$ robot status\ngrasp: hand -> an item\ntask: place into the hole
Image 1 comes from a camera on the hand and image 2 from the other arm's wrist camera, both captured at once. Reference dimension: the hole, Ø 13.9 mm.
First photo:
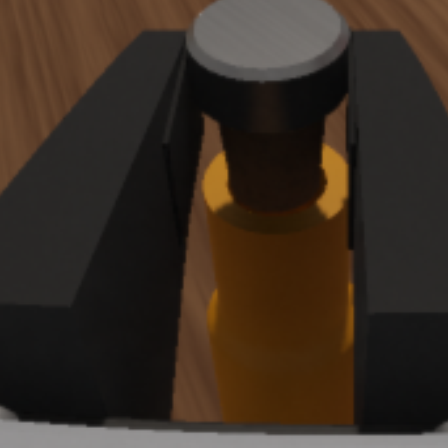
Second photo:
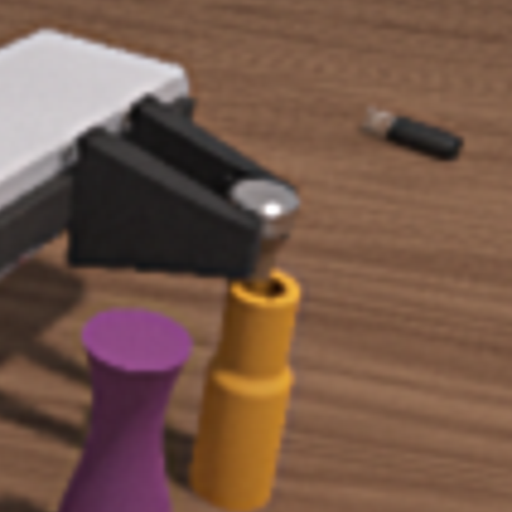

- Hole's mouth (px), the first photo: [277, 181]
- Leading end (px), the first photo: [275, 181]
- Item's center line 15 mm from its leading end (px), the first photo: [270, 91]
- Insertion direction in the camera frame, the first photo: [0.00, 0.78, 0.62]
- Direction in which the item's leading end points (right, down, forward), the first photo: [0.00, 0.78, 0.62]
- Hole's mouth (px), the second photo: [263, 286]
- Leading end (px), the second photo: [252, 270]
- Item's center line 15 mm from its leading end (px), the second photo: [260, 224]
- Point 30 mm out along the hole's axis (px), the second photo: [279, 193]
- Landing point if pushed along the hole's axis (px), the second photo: [250, 281]
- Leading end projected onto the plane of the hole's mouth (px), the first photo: [276, 201]
